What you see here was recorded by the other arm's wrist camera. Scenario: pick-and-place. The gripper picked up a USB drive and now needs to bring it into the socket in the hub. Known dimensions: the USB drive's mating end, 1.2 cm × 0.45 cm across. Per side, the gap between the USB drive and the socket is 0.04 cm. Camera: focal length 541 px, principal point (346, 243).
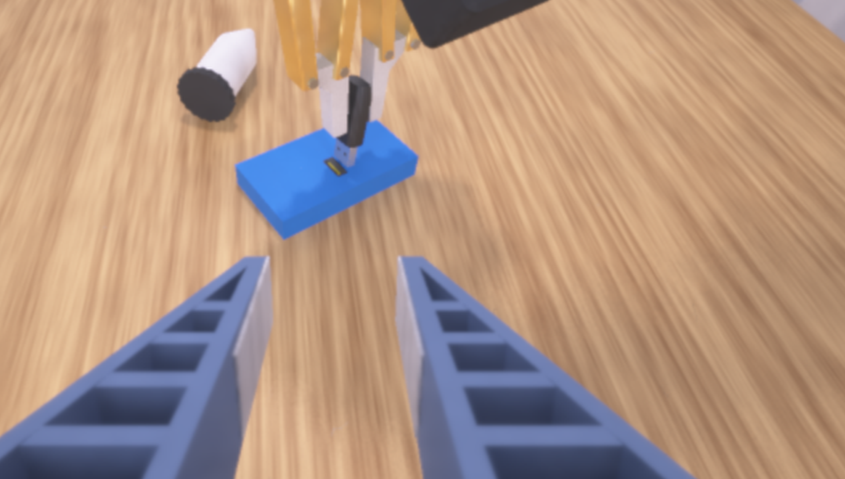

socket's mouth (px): (335, 166)
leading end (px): (343, 160)
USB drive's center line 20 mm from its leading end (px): (350, 124)
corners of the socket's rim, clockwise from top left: (323, 161), (332, 157), (347, 172), (338, 176)
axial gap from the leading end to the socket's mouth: 2 mm
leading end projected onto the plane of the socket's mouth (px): (343, 163)
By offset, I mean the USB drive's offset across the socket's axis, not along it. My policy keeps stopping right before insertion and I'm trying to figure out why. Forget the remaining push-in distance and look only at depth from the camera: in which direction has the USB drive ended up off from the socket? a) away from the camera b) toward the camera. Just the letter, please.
a
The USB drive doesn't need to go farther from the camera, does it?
No, it doesn't.
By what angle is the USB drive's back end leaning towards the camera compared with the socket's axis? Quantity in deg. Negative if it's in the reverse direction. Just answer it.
-11
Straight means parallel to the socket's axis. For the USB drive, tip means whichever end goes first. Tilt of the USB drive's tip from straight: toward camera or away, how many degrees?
Toward, 11°
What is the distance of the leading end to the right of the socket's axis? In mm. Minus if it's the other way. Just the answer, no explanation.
4
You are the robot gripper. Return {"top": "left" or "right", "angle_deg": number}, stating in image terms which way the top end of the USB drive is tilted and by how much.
{"top": "right", "angle_deg": 6}
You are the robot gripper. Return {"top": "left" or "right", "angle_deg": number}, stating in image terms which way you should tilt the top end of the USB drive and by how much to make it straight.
{"top": "left", "angle_deg": 6}
